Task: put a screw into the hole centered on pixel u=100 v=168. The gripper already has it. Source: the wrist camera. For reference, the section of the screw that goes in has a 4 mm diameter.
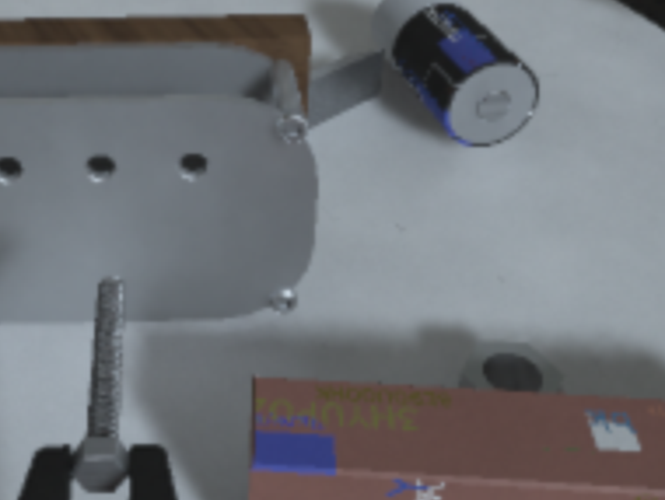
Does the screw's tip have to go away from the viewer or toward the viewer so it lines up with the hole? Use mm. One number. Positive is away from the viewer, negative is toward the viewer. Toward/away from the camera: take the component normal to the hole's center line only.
10
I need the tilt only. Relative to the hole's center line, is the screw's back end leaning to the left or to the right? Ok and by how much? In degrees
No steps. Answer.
0 deg
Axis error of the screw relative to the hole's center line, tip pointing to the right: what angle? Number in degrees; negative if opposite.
0
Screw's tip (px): (111, 286)
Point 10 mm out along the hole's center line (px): (97, 200)
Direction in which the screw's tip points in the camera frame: [-0.02, -0.47, 0.88]
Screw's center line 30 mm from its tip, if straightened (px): (100, 462)
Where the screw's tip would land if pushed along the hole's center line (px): (121, 123)
